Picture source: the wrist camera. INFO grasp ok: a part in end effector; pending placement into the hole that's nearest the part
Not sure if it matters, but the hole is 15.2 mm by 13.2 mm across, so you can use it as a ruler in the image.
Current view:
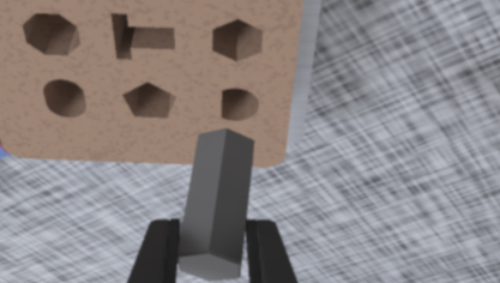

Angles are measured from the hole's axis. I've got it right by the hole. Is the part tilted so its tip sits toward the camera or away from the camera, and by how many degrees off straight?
Tip toward the camera, 7°
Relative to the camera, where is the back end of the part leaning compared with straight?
Away from the camera
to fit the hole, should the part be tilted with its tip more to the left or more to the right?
left
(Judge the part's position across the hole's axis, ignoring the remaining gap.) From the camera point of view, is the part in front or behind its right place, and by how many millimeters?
Behind, 1.3 mm
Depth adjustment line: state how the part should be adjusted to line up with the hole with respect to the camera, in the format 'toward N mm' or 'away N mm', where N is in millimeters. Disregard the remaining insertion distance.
toward 1.3 mm
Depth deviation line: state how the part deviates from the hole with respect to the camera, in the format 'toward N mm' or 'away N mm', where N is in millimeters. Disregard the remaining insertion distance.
away 1.3 mm
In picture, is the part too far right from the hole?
No
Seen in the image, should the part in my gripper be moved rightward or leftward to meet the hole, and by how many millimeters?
Rightward, 1.8 mm
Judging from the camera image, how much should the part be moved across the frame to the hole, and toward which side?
1.8 mm toward the right
